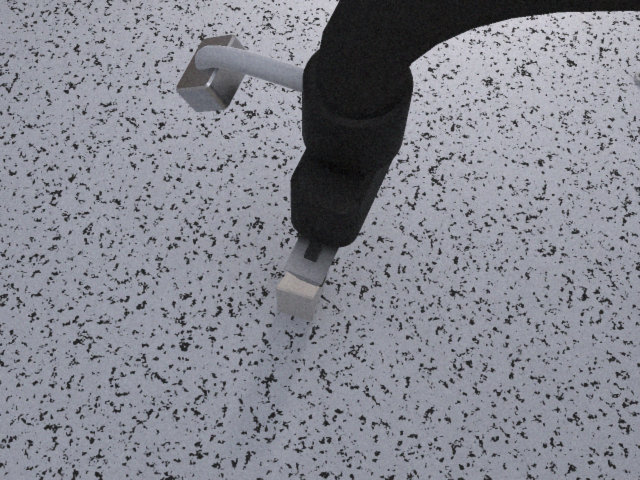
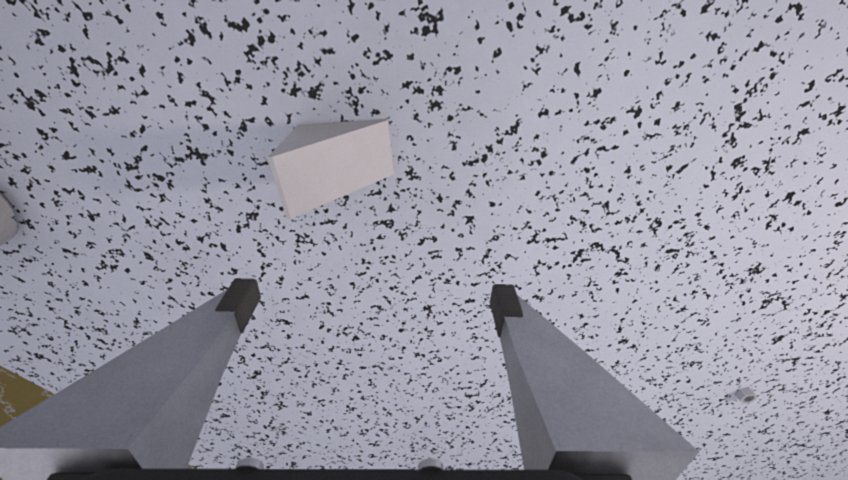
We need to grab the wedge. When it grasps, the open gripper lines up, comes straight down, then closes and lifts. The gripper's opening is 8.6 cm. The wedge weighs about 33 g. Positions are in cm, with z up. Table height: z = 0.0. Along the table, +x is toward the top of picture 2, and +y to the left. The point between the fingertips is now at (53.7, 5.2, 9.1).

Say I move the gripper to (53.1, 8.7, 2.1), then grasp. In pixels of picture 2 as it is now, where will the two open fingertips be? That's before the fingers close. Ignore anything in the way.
(243, 212) and (403, 216)

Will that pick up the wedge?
No.
